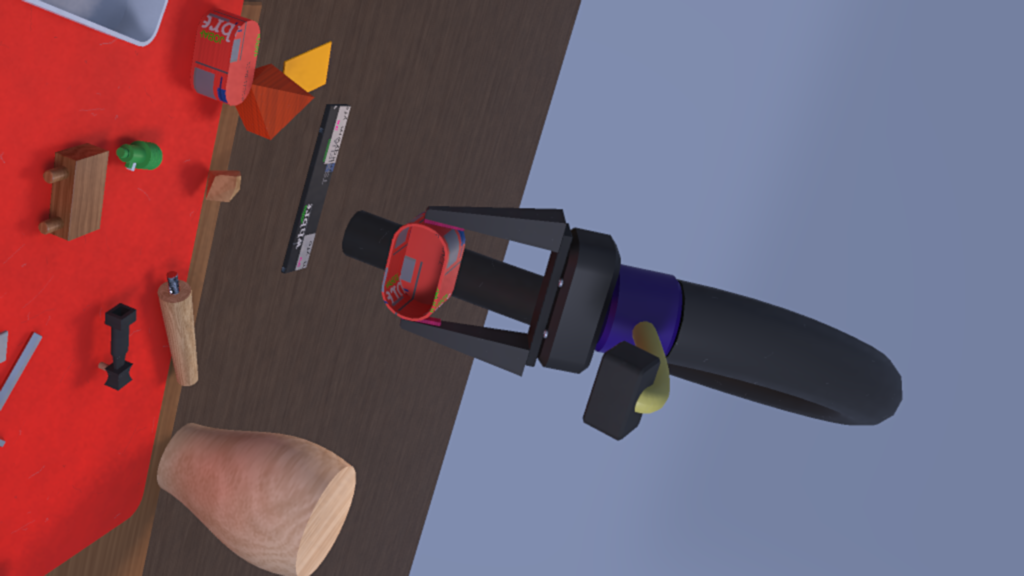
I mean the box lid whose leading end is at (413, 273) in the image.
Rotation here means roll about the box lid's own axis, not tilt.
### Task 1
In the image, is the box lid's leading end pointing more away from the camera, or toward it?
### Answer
Toward
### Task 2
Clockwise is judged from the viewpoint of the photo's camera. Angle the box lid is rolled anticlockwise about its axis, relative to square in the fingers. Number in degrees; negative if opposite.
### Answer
0
